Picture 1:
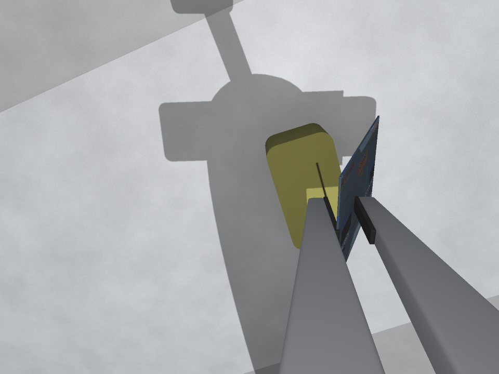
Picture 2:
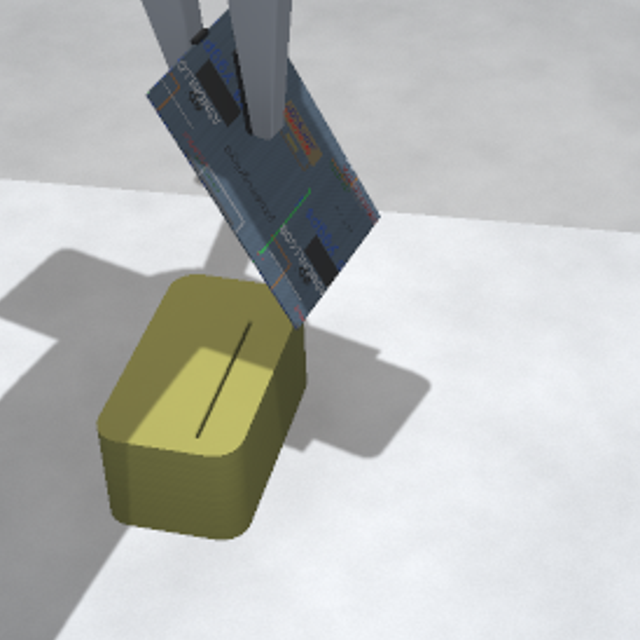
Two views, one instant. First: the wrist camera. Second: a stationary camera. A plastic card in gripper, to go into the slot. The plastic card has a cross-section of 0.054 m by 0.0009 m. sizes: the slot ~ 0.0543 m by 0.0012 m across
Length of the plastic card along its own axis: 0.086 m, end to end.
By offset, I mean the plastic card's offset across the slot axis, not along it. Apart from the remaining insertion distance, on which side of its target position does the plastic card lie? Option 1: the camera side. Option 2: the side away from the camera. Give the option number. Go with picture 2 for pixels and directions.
2

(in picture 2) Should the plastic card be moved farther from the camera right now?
No

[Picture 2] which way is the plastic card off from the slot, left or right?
right

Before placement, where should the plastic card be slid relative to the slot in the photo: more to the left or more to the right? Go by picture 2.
It should be slid more to the left.

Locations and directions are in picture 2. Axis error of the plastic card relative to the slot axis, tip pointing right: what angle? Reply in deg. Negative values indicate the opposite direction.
26

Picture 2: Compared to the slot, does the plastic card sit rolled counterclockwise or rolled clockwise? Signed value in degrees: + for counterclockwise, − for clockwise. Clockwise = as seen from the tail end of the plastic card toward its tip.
-16

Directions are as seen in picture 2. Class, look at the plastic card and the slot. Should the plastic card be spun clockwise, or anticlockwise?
anticlockwise

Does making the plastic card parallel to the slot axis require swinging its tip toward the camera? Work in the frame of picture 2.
No

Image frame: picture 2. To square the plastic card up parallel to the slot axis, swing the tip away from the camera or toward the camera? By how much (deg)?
Away, 9°
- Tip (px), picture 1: (374,160)
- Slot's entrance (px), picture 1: (326,199)
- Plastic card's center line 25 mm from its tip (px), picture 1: (366,177)
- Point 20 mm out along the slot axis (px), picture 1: (332,210)
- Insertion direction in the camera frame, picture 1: [0.01, -0.33, 0.94]
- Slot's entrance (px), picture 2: (224,376)
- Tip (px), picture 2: (340,271)
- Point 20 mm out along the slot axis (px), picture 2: (220,327)
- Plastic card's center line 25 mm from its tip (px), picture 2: (301,208)
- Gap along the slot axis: 25.8 mm
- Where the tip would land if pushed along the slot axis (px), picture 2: (342,335)
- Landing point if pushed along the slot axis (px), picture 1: (362,150)
